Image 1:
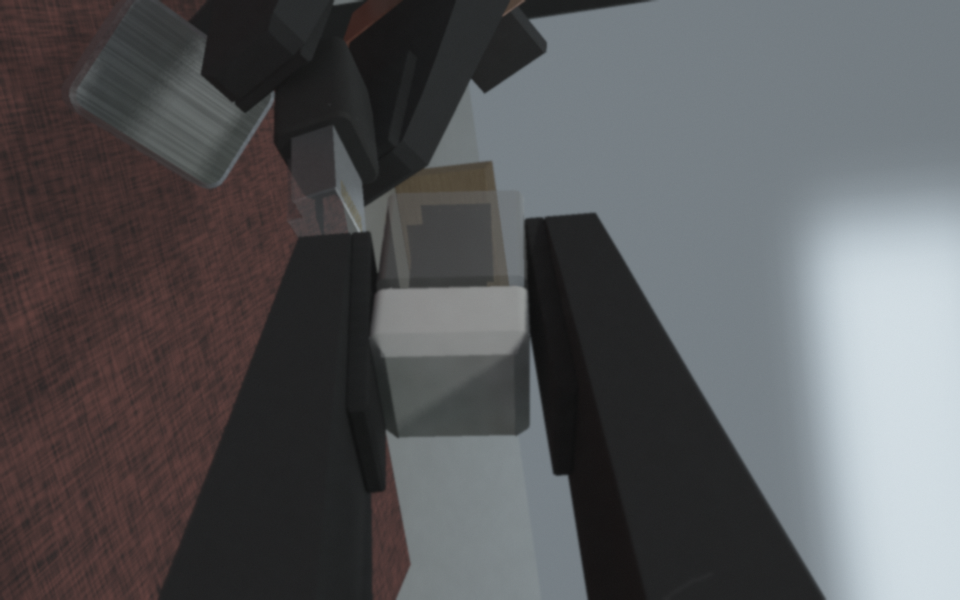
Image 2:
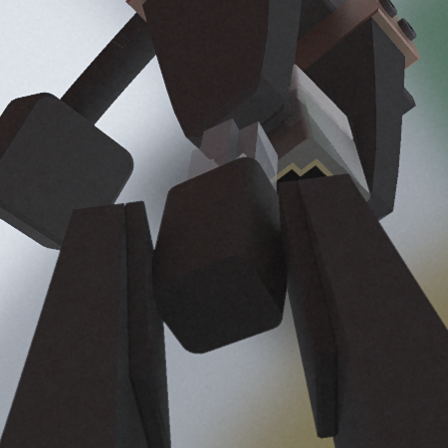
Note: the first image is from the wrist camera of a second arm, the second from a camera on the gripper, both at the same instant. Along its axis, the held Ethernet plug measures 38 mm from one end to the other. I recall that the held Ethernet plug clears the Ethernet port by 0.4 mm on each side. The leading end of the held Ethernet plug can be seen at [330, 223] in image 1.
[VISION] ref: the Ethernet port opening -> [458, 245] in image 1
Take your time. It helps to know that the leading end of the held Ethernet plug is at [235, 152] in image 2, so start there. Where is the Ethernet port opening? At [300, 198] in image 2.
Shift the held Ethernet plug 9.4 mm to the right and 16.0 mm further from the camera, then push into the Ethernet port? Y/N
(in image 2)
No. Swing the held Ethernet plug's rear end 7° to the right and 6° further from the camera, pivoting on its tip. Twist it 14° anticlockwise, as seen from its rear end. Then make that move, and guide it straight in.
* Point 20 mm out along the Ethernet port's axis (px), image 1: [461, 158]
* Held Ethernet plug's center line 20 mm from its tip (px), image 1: [326, 140]
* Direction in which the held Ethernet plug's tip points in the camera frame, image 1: [0.15, 0.72, -0.68]
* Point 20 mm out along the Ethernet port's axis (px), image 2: [316, 276]
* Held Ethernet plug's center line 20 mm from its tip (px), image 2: [225, 224]
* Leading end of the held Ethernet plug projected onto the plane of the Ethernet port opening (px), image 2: [232, 130]
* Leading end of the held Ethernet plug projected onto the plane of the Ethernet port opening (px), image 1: [324, 252]
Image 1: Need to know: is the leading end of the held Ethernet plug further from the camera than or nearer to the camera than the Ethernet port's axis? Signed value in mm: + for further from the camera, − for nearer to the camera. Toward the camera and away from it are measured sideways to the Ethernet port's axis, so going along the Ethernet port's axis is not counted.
4.4
